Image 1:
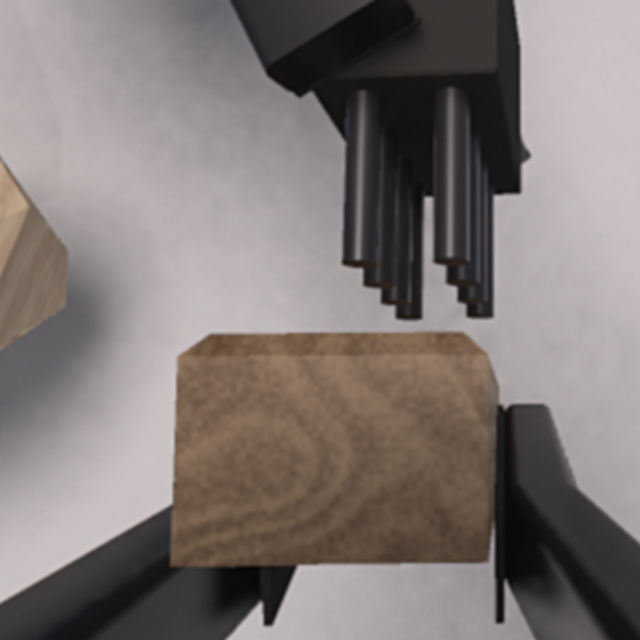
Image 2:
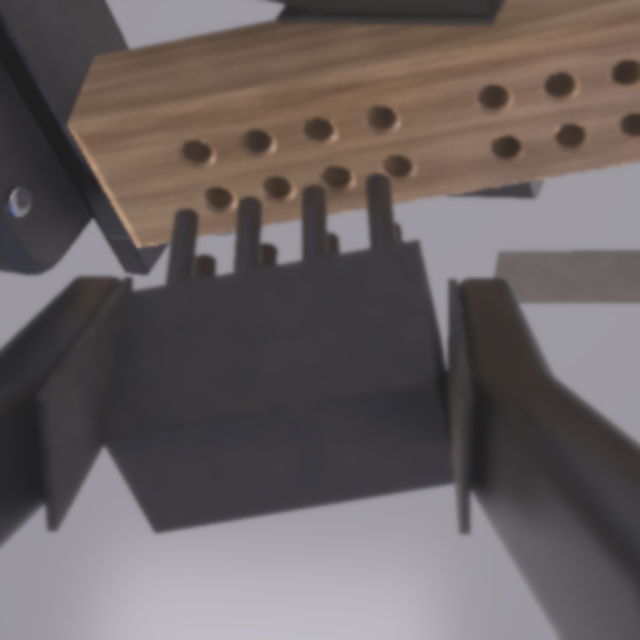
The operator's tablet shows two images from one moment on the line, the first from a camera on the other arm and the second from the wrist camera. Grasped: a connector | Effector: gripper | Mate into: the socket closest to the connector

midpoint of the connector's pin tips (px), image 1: (427, 293)
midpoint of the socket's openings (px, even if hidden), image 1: (379, 352)
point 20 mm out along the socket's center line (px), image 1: (381, 158)
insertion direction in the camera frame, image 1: [0.01, 0.99, -0.11]
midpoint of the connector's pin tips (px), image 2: (289, 223)
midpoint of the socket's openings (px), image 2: (297, 161)
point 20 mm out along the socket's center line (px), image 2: (280, 278)
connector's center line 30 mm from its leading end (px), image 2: (288, 419)
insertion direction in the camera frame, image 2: [0.03, -0.64, 0.77]
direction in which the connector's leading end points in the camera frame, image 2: [-0.07, -0.62, 0.78]
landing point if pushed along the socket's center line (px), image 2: (293, 192)
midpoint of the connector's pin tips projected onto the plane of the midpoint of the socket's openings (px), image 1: (427, 351)

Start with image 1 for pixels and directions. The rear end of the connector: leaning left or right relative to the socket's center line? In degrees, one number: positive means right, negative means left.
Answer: 1

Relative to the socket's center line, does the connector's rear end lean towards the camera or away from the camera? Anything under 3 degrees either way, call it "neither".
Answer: away

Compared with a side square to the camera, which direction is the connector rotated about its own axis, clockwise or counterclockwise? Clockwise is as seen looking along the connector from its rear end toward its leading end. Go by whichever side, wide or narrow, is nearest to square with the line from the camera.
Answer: clockwise

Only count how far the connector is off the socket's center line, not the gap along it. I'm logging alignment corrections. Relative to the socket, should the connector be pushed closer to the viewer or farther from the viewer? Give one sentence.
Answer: It should be pushed farther from the viewer.

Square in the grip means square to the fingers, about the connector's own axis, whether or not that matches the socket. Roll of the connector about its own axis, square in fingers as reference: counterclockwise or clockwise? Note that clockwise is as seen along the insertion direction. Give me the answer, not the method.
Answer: counterclockwise

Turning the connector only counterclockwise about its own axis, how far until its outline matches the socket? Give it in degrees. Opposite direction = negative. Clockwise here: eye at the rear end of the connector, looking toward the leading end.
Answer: 4
